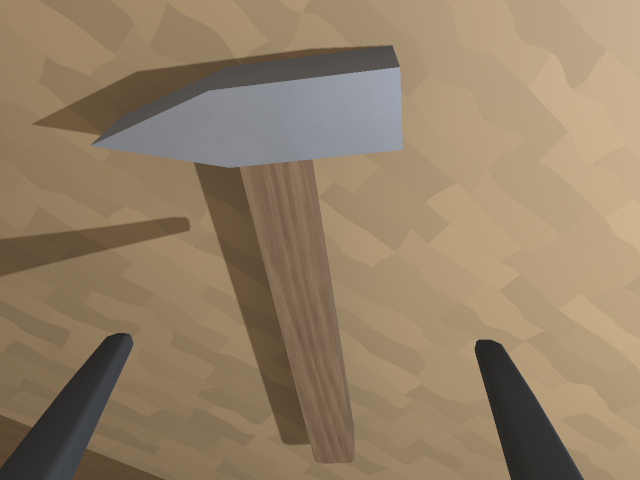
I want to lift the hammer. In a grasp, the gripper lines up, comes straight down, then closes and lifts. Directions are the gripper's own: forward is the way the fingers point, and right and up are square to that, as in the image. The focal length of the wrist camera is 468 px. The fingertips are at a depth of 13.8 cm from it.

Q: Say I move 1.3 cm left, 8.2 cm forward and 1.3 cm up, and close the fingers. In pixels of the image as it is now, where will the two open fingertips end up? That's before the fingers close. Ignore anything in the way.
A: (164, 171) and (403, 171)

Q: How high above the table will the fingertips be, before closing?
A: 1.6 cm

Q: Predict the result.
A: It's held firmly, and lifts cleanly.

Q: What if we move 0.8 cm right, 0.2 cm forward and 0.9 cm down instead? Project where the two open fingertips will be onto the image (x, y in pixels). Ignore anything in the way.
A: (168, 355) and (497, 361)
